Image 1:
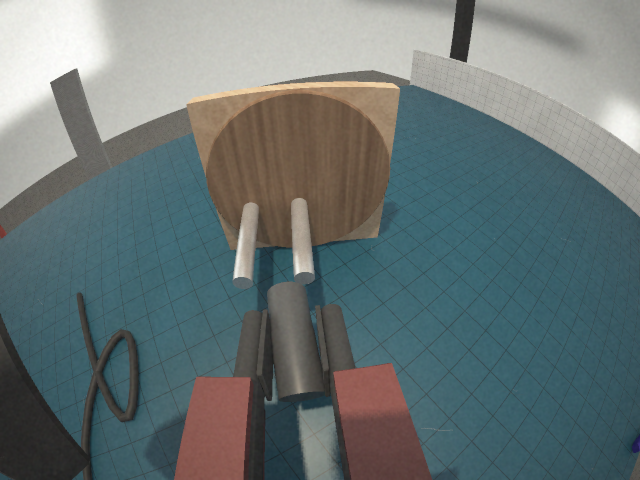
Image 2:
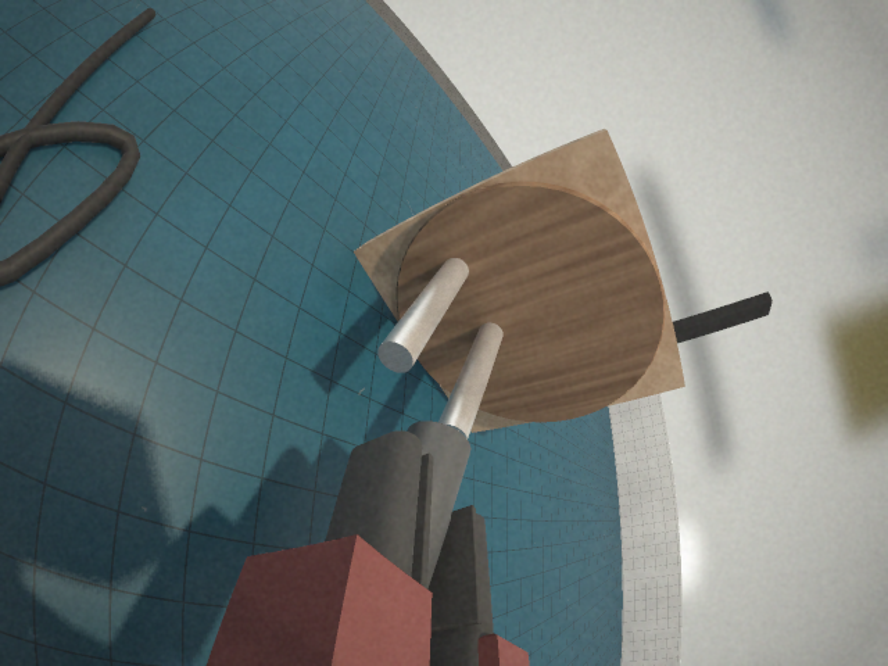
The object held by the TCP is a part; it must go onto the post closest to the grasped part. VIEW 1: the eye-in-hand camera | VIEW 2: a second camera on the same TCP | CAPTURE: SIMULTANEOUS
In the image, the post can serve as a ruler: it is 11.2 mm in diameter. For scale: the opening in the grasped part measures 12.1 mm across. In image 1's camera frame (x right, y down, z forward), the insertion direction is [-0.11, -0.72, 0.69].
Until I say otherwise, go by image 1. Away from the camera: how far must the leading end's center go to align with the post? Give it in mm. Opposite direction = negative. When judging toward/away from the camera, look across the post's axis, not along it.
4.8
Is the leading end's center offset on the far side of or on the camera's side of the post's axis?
camera's side
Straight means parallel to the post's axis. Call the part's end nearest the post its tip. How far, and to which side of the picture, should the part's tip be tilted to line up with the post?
4.8° to the right
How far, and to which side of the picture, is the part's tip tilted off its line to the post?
4.8° to the left
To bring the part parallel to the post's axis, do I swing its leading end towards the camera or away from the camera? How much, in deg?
away, 1.0°
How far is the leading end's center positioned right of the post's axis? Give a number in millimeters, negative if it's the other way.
-9.6
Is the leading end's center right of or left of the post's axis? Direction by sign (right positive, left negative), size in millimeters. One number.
-9.6
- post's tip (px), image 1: (304, 278)
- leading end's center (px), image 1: (286, 292)
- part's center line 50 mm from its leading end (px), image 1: (302, 393)
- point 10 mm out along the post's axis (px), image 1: (305, 294)
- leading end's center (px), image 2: (438, 441)
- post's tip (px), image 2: (450, 436)
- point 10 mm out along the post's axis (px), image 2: (441, 459)
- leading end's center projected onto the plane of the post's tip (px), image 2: (450, 414)
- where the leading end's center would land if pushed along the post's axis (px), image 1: (285, 273)
